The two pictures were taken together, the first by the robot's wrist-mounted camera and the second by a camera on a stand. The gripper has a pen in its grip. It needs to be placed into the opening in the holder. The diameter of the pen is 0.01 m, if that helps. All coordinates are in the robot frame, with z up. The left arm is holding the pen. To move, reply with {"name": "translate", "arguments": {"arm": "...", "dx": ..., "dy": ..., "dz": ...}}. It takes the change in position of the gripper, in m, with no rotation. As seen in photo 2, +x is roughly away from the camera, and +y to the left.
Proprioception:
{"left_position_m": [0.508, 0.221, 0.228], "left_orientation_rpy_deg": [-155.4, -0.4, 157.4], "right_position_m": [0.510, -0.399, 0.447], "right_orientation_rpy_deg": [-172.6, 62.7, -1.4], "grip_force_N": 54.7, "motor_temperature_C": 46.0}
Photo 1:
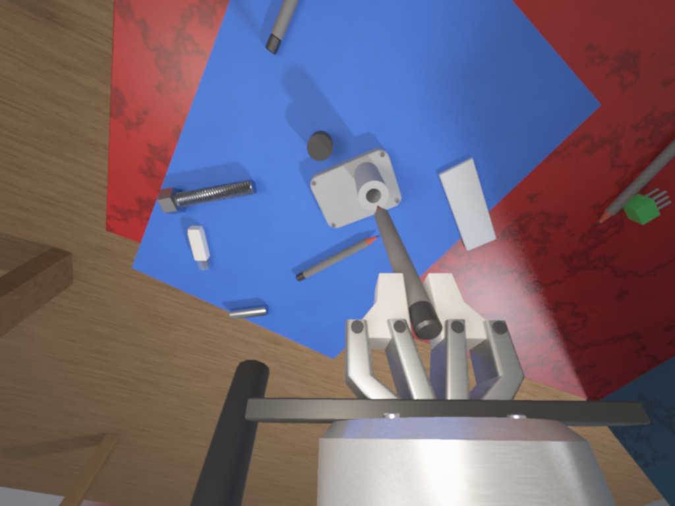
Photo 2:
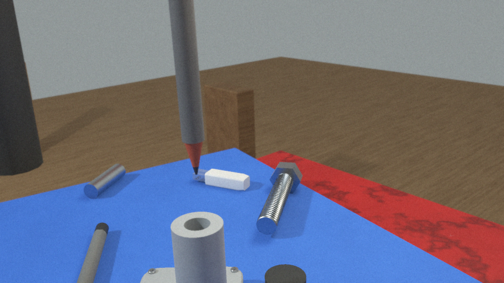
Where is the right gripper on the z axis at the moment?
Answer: 0.447 m
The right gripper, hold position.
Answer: {"name": "translate", "arguments": {"arm": "right", "dx": 0.000, "dy": 0.000, "dz": 0.000}}
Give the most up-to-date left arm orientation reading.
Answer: [-155.4, -0.4, 157.4]
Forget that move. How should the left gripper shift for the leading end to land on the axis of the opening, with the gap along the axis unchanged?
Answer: {"name": "translate", "arguments": {"arm": "left", "dx": 0.001, "dy": 0.002, "dz": 0.000}}
